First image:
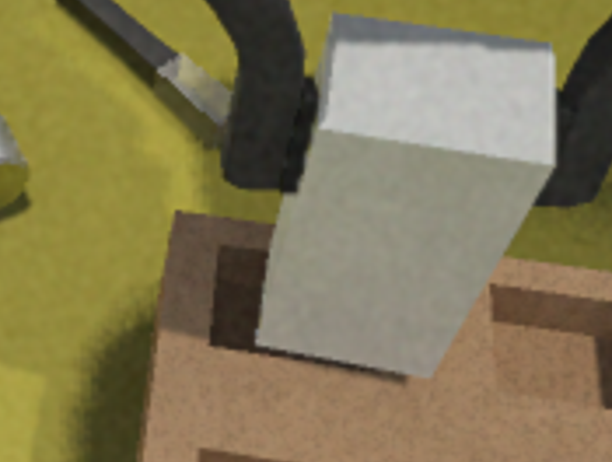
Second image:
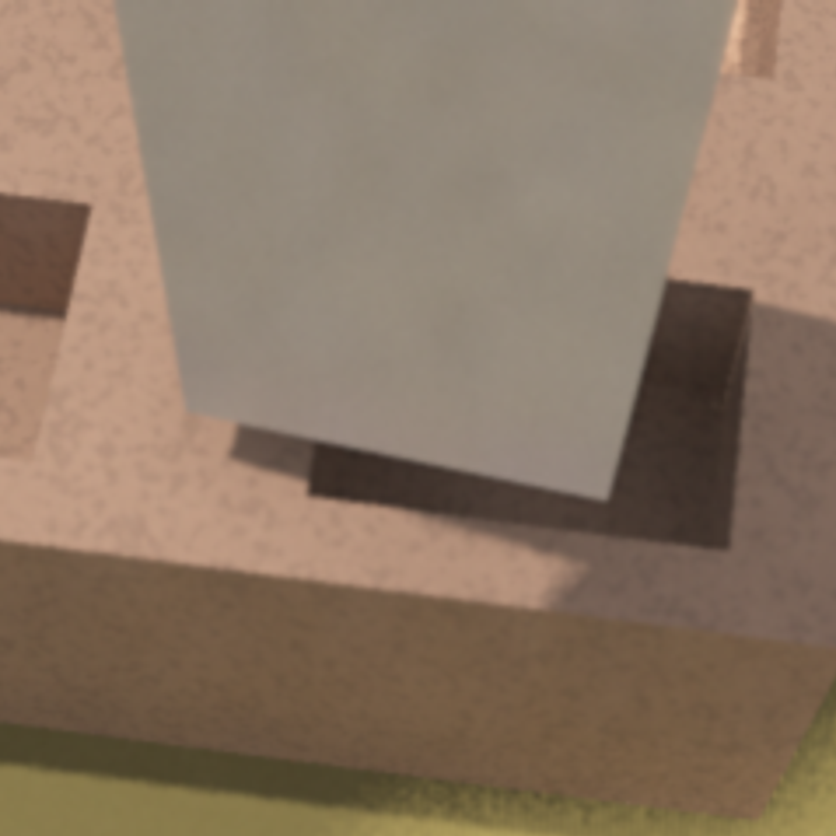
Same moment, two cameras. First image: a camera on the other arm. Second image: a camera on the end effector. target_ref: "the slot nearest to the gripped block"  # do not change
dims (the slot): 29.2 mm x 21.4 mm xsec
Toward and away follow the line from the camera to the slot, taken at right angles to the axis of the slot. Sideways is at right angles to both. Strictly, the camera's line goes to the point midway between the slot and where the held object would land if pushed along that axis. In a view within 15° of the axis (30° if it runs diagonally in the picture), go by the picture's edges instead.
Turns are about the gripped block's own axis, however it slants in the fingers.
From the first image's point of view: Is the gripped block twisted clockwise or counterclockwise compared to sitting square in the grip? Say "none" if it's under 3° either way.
clockwise
